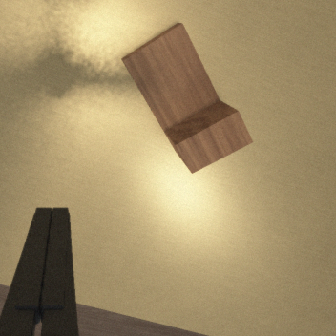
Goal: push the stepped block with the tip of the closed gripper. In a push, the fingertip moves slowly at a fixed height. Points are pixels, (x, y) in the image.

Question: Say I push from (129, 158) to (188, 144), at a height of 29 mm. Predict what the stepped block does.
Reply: It slides, and turns counterclockwise by about 15° (seen from above).
